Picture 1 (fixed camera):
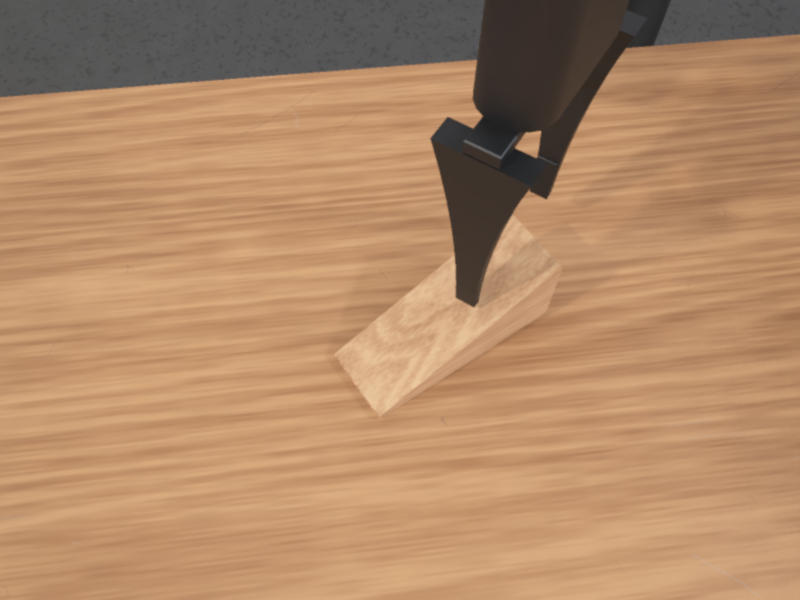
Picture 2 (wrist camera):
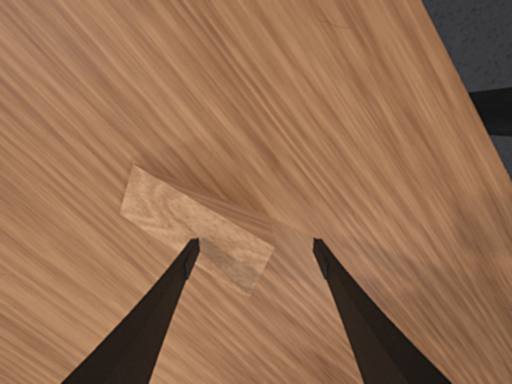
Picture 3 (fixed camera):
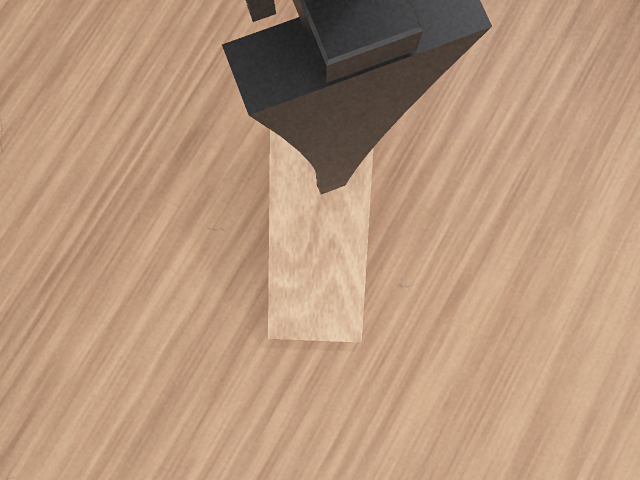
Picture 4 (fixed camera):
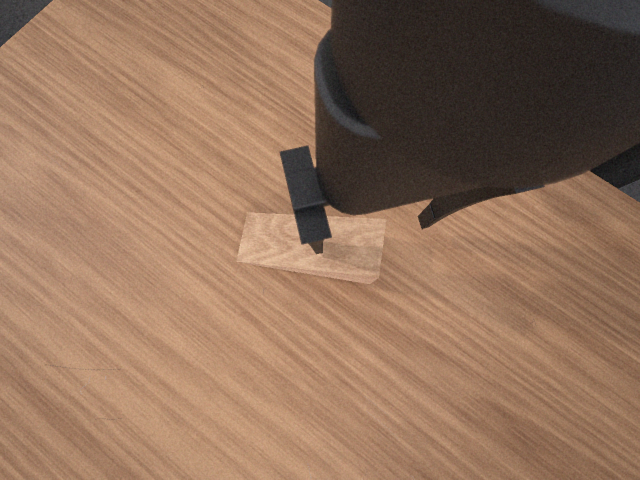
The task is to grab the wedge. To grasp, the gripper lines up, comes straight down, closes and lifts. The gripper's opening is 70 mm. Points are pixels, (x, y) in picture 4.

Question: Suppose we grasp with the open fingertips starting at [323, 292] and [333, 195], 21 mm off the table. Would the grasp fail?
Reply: No
